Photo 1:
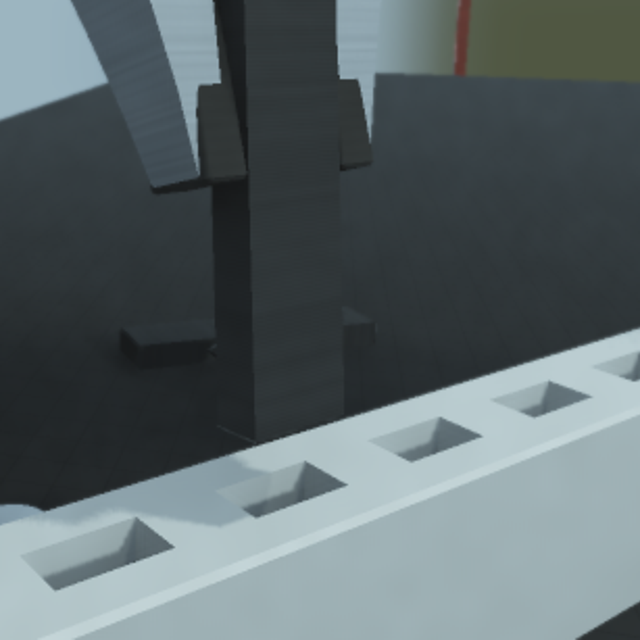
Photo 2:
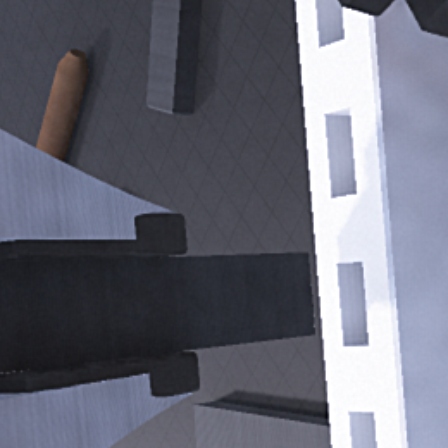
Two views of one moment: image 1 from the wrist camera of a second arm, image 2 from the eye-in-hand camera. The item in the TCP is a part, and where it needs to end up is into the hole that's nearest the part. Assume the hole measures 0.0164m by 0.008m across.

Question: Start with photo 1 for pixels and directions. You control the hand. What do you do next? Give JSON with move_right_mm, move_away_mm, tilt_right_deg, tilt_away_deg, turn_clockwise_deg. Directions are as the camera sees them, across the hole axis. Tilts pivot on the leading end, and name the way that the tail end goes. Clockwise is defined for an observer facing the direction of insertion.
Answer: {"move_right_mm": 0.4, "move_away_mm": 3.4, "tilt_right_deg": 4, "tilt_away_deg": -4, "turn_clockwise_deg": 0}
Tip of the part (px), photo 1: (281, 425)
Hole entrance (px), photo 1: (282, 488)
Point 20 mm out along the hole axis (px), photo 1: (289, 342)
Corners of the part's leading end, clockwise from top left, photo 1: (226, 431), (305, 407), (336, 418), (256, 444)
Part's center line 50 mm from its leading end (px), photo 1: (272, 30)
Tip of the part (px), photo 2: (302, 294)
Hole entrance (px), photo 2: (352, 304)
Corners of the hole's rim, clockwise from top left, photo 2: (336, 263), (362, 260), (369, 346), (342, 346)
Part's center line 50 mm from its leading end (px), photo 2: (53, 313)
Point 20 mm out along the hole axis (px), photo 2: (266, 312)
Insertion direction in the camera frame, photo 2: [0.72, -0.09, 0.69]
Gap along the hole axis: 10.2 mm
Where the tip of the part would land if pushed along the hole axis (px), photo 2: (344, 290)
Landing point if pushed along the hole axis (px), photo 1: (278, 500)

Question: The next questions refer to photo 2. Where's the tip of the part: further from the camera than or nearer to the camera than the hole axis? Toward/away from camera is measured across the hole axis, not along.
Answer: Further

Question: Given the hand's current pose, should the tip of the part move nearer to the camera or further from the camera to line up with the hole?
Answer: Nearer

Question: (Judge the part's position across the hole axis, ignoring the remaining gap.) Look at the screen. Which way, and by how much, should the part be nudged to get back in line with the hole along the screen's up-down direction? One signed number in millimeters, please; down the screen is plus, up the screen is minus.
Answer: +2.7 mm

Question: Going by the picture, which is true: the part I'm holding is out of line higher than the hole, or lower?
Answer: higher
